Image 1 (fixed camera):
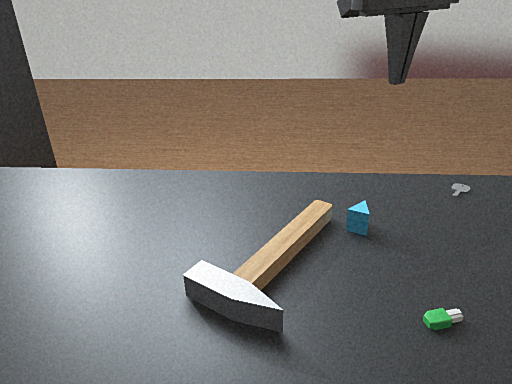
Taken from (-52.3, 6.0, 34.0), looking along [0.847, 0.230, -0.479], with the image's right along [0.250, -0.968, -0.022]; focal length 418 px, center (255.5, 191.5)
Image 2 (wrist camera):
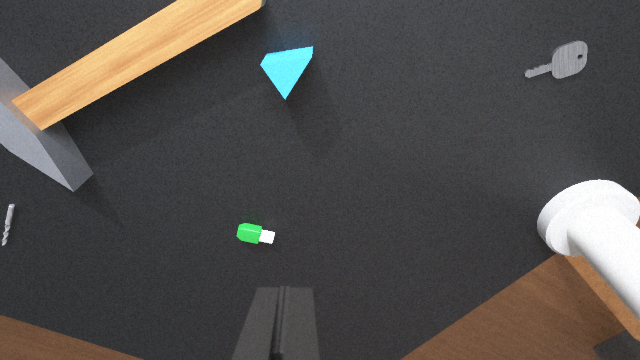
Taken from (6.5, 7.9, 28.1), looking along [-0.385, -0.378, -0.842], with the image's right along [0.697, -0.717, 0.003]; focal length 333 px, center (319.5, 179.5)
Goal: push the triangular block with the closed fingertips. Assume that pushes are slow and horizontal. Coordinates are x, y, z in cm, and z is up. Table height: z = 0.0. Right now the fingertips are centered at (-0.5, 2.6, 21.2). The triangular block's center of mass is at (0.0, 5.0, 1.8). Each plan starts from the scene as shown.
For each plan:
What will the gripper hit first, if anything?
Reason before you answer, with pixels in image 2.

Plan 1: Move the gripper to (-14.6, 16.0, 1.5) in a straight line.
Path of the gripper's tip: (285, 293) to (69, 101)
Height above the table: 21.2 cm to 1.5 cm
After 26.5 cm, a finger hits the hammer at (70, 100).
Answer: The hammer

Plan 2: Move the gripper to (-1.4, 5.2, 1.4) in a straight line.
Path of the gripper's tip: (285, 293) to (274, 78)
Height above the table: 21.2 cm to 1.4 cm
After 17.8 cm, a finger hits the triangular block at (276, 84).
Answer: The triangular block
